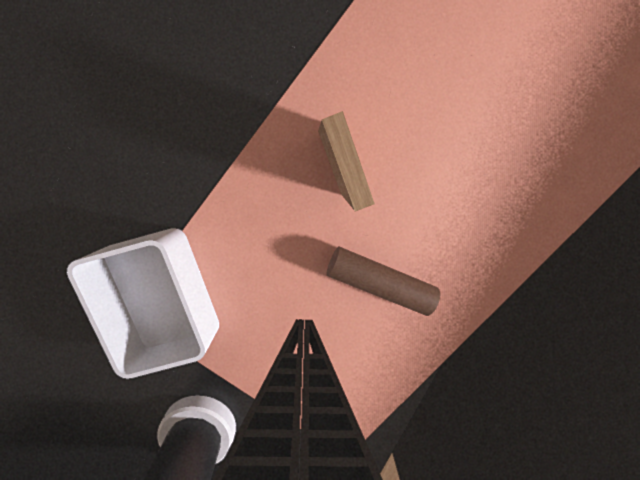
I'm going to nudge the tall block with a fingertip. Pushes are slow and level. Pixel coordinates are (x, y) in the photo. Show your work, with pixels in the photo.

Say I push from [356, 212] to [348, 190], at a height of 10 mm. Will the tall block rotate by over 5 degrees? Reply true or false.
Center of mass: [341, 161]
The line of the push goes through the center of mass.
That leaves almost no lever to turn it.
Answer: false
